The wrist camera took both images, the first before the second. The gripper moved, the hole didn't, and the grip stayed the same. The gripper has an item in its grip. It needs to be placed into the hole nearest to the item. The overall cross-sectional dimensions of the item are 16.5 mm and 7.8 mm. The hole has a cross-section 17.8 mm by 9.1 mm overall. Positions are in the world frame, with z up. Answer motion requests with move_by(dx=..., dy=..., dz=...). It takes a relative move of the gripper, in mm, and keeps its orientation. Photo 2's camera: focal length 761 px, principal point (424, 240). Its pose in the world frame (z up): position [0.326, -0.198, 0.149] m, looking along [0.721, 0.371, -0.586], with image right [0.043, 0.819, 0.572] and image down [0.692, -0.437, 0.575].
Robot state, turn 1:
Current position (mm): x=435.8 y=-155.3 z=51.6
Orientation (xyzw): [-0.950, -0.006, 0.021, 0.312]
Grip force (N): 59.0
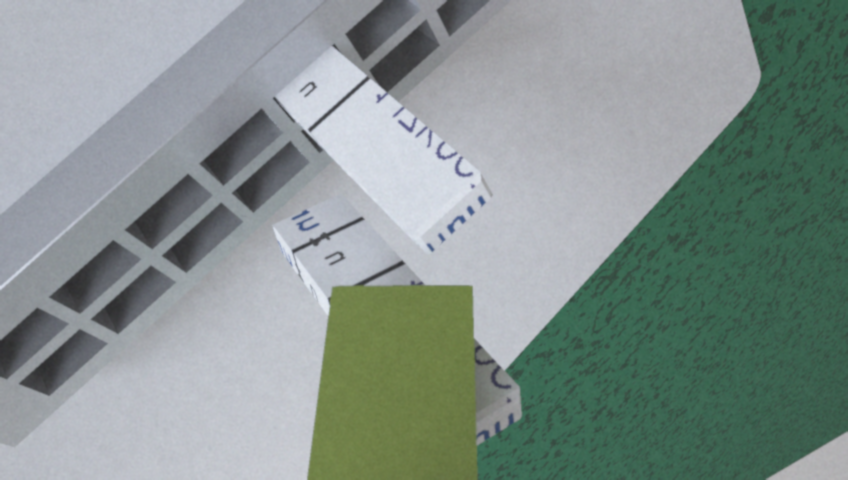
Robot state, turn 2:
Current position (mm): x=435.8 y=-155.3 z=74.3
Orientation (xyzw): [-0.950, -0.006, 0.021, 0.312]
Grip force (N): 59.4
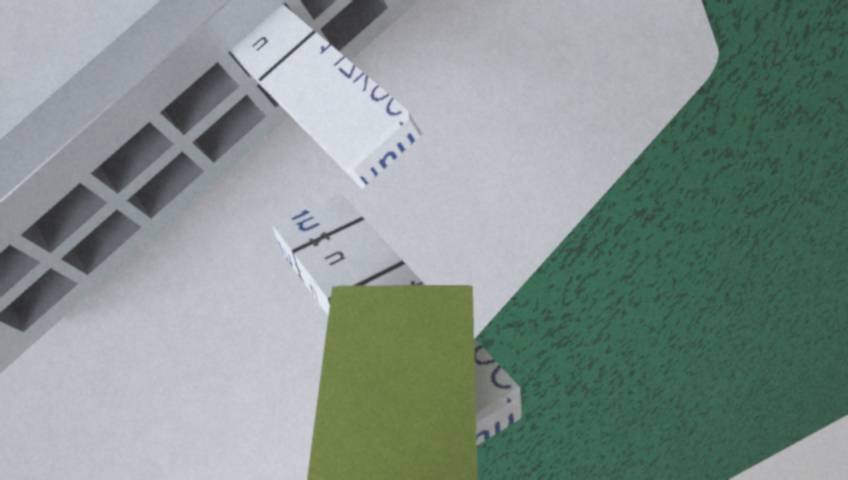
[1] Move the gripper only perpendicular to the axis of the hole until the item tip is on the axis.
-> move_by(dx=-1.1, dy=-0.5, dz=0.0)
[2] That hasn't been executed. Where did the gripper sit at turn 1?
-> x=435.8 y=-155.3 z=51.6
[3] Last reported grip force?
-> 59.4 N
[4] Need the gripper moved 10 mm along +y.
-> move_by(dx=0.0, dy=10.0, dz=0.0)
